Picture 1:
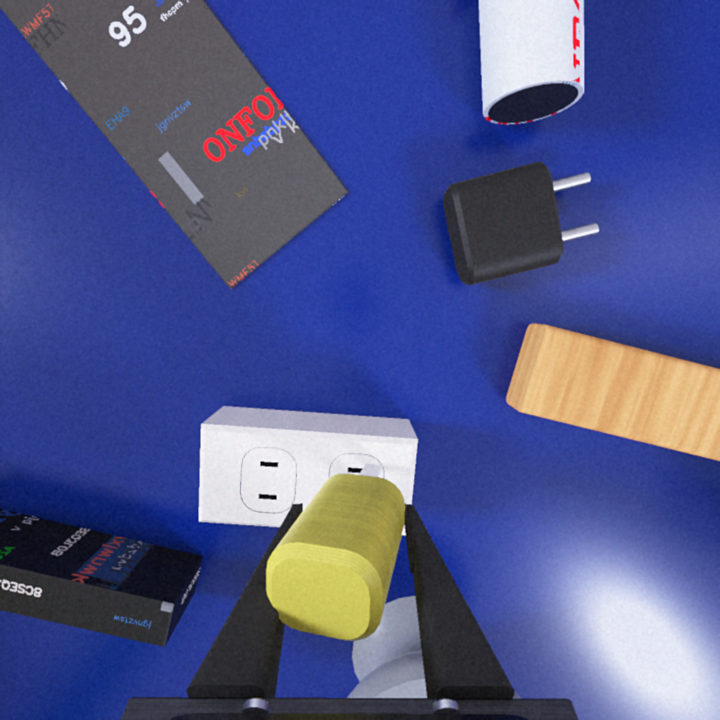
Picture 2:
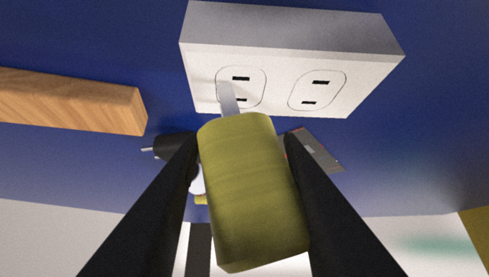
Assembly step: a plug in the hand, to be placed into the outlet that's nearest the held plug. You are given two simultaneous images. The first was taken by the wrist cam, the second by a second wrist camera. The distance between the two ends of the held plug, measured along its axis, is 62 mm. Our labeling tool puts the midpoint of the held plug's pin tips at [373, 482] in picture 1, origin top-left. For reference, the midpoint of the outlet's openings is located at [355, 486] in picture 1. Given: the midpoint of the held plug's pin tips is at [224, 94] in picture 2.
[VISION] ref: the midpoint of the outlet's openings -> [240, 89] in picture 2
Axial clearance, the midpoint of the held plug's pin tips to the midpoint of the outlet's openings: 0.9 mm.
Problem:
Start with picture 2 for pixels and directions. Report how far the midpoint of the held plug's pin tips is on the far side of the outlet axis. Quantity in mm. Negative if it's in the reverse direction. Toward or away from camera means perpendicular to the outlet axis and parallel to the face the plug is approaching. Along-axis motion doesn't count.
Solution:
2.6
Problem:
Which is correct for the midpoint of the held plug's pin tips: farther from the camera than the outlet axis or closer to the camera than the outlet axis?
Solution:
farther
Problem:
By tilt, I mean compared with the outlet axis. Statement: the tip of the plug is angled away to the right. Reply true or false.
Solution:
false
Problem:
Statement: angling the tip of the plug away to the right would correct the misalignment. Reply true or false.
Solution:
true
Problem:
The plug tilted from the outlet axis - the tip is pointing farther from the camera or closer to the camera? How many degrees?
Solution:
1.4° farther
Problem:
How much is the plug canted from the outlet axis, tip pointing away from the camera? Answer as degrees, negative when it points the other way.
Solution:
1.4
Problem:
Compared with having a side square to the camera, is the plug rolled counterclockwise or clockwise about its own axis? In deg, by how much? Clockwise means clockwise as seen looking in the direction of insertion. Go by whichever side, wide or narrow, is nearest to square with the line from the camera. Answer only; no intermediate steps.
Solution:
5.6° clockwise
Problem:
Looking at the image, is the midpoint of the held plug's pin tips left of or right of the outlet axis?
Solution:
left
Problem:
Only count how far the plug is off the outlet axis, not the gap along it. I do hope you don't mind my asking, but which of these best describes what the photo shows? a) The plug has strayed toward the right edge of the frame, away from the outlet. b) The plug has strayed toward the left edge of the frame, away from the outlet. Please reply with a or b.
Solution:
b
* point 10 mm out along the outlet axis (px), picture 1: [355, 499]
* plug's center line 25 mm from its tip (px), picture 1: [358, 516]
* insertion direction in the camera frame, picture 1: [-0.01, -0.14, 0.99]
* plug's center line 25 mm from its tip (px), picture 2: [237, 144]
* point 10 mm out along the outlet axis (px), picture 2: [240, 108]
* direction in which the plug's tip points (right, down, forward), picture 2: [-0.24, -0.86, 0.45]
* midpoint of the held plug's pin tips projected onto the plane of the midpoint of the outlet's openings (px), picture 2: [224, 93]
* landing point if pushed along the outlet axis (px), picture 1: [373, 481]
